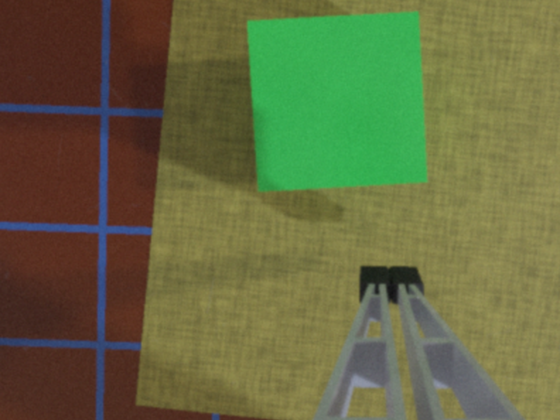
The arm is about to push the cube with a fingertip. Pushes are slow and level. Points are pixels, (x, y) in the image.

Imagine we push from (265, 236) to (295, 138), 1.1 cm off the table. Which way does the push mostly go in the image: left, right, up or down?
up

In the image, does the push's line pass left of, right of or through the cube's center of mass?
Left of it

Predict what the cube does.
It slides, and turns clockwise by about 10° (seen from above).
